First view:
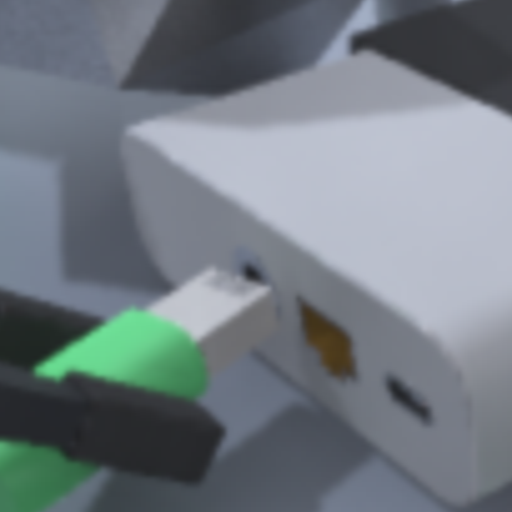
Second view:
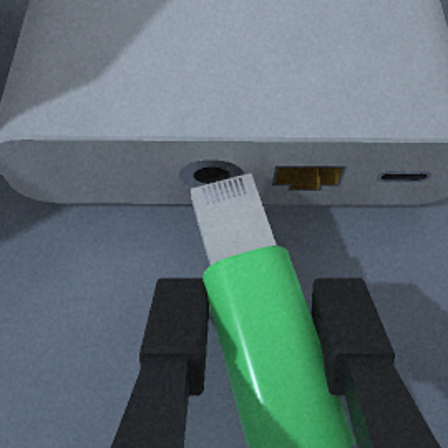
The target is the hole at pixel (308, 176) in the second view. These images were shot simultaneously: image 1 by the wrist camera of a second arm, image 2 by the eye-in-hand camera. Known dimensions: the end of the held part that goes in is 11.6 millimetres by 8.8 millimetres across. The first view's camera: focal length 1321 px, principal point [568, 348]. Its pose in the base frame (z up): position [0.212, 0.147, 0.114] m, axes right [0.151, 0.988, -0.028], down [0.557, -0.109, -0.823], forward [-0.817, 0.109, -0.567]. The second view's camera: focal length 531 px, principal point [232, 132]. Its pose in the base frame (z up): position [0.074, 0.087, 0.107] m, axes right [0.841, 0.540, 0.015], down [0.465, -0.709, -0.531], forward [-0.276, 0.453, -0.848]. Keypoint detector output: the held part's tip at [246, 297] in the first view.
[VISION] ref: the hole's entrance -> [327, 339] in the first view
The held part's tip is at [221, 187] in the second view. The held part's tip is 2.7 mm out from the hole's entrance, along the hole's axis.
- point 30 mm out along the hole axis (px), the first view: [118, 435]
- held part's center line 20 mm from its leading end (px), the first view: [139, 370]
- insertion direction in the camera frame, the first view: [0.75, -0.39, 0.53]
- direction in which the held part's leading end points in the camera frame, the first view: [0.53, -0.50, 0.68]
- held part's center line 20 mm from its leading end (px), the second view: [253, 290]
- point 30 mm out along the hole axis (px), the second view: [322, 341]
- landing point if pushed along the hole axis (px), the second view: [221, 175]
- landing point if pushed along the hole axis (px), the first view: [262, 290]

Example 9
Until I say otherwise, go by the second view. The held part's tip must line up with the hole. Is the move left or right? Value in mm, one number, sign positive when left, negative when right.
-16.6

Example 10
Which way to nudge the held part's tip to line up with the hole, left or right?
right

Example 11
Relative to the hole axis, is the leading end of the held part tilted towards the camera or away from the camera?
towards

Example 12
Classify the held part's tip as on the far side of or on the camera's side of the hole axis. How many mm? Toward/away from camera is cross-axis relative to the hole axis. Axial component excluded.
1.5 mm to the camera's side

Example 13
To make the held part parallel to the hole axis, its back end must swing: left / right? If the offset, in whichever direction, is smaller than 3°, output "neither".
left

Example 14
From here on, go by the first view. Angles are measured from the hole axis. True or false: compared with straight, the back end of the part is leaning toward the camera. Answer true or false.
true

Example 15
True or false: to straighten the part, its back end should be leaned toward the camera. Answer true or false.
false
